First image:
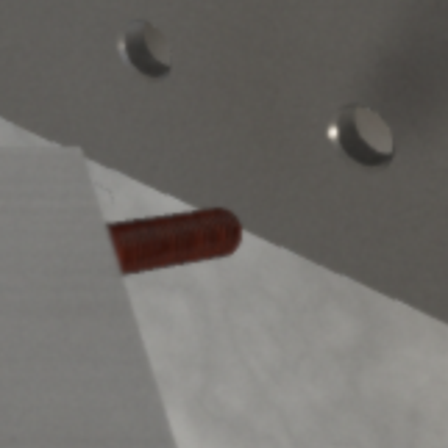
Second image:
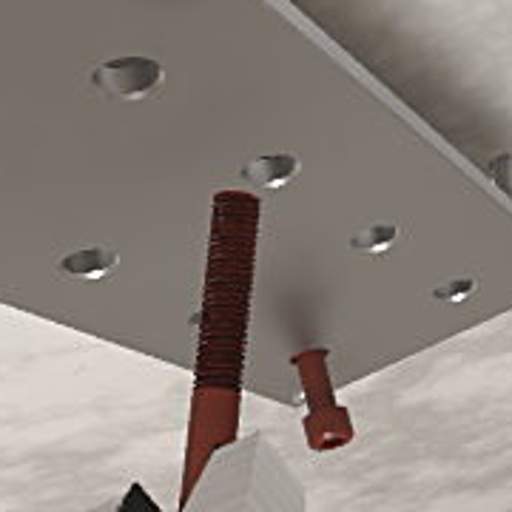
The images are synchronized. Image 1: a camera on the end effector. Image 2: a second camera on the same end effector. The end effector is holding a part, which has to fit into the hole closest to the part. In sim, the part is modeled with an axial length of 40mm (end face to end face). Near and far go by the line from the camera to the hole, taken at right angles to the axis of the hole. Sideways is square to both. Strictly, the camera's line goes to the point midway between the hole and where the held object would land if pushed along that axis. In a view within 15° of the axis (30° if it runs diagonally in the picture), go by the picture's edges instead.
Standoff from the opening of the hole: 15.7 mm
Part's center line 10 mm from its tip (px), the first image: (166, 241)
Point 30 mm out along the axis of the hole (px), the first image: (181, 265)

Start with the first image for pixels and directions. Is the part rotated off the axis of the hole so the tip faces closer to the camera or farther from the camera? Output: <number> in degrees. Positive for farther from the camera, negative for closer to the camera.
+17

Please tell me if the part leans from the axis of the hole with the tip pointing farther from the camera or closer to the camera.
Farther
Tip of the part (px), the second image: (237, 197)

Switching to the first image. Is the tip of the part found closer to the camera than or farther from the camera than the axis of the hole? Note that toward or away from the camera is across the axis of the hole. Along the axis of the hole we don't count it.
Farther
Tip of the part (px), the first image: (222, 231)
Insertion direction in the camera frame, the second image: [-0.31, -0.87, 0.38]
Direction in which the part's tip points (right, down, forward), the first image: [0.61, 0.01, 0.79]
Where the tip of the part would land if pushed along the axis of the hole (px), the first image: (310, 170)
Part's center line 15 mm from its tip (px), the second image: (222, 338)
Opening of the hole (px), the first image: (361, 138)

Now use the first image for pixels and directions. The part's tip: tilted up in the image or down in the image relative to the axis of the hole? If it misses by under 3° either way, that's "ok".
Down
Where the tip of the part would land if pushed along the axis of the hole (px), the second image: (206, 75)
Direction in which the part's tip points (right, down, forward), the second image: [0.03, -0.96, 0.28]
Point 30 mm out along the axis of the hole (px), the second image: (185, 330)
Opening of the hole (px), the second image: (128, 79)
